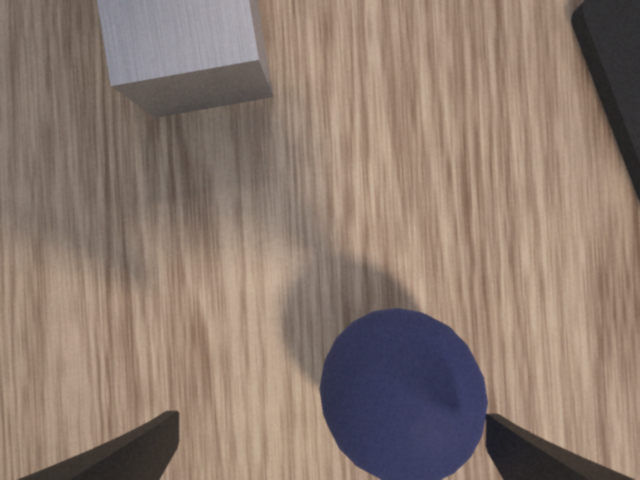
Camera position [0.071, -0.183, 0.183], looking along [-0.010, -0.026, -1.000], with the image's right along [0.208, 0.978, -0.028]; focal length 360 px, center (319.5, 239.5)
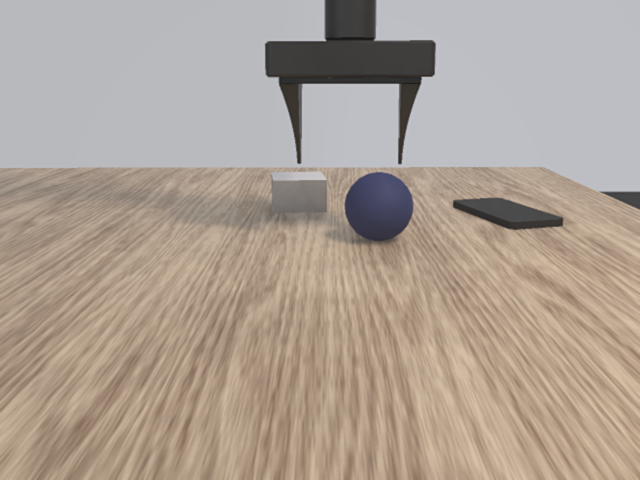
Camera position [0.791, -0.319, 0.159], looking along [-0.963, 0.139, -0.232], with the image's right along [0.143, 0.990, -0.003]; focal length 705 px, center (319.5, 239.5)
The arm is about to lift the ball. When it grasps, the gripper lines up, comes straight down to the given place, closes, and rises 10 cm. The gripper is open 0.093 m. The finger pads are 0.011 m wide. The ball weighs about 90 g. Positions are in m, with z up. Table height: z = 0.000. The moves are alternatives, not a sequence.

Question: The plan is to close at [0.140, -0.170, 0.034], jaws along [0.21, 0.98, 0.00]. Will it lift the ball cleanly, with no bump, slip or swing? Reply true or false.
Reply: true

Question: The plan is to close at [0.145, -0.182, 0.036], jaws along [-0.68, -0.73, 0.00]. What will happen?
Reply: It's held firmly, and lifts cleanly.

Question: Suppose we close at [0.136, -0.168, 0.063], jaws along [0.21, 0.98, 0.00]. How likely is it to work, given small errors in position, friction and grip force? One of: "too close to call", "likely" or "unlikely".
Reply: unlikely

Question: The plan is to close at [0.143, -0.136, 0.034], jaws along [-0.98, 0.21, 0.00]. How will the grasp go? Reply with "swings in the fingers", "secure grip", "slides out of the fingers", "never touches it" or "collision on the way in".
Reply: slides out of the fingers

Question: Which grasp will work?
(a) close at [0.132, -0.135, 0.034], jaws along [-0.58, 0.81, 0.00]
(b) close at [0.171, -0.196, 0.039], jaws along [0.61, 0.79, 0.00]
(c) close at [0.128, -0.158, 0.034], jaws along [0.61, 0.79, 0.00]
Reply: (c)
